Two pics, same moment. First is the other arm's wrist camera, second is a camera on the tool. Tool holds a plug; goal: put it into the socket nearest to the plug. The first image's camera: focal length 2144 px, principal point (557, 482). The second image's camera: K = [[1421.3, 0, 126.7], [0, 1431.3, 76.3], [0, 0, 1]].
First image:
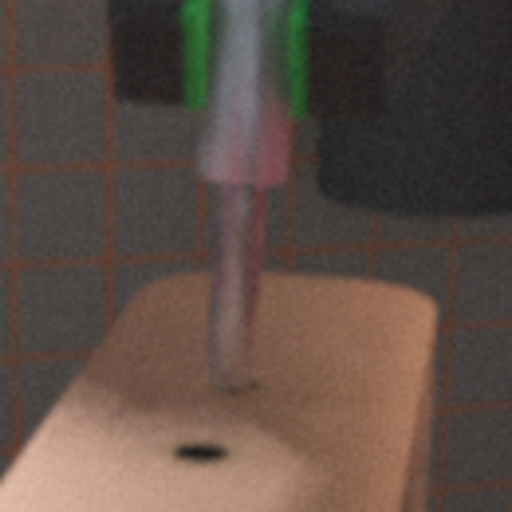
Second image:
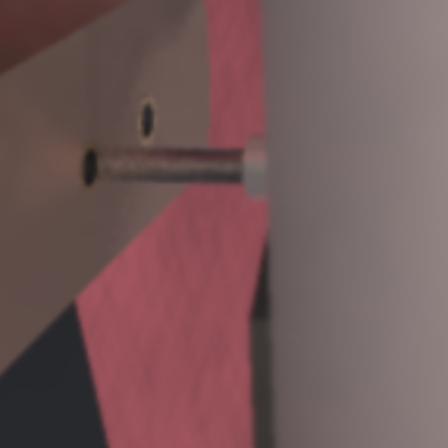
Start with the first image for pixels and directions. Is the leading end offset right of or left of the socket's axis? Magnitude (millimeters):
0.5 mm left

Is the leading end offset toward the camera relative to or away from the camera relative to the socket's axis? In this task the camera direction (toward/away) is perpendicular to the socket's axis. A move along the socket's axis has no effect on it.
toward

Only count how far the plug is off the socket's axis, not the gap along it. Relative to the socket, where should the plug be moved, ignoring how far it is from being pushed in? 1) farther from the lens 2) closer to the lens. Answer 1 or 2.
1

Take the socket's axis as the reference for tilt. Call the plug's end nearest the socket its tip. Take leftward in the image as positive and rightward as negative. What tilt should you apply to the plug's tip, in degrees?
-3°

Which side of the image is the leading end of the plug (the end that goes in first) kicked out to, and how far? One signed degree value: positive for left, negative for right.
3°
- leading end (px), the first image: (228, 388)
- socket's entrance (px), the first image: (234, 383)
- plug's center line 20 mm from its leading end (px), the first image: (244, 151)
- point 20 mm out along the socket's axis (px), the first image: (239, 148)
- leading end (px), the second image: (98, 163)
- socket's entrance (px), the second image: (89, 167)
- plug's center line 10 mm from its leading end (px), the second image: (182, 165)
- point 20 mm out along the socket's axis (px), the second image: (263, 179)
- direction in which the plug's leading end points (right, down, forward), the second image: [-0.93, 0.01, 0.37]
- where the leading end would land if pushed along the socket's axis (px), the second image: (96, 163)
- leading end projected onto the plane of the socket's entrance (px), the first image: (228, 390)

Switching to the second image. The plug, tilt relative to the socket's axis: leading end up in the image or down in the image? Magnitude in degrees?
3° down
